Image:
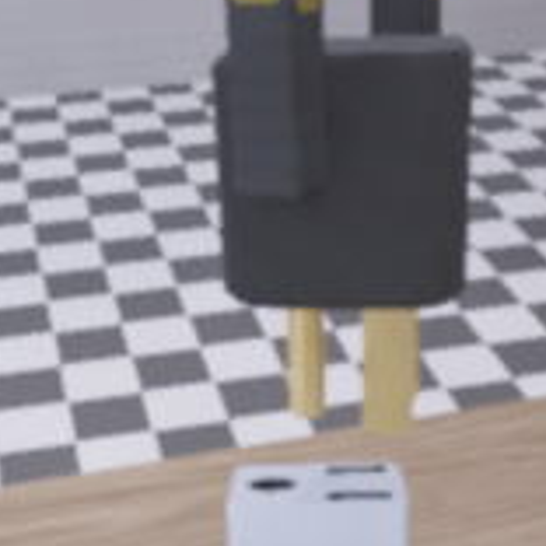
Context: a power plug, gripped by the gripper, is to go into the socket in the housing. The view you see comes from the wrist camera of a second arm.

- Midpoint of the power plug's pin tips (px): (352, 414)
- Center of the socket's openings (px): (317, 483)
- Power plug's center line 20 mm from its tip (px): (350, 263)
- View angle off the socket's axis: 75°
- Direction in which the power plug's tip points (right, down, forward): [0.03, 0.90, 0.43]
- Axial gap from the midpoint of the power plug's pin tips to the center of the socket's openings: 7.7 mm
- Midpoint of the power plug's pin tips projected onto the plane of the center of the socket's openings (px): (353, 470)
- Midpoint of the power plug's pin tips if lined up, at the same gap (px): (316, 425)
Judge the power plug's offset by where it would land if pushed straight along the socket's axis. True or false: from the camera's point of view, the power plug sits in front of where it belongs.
False
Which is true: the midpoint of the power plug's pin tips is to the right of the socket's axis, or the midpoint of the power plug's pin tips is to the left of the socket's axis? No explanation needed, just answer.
Right
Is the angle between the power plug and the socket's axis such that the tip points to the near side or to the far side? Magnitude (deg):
8° to the far side
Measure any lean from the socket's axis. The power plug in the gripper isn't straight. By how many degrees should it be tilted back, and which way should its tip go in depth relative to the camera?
8°, tip toward the camera
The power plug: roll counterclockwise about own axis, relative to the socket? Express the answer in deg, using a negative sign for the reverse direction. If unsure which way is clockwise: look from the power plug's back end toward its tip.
-7
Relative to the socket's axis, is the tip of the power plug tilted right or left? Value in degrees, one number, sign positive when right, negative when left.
0
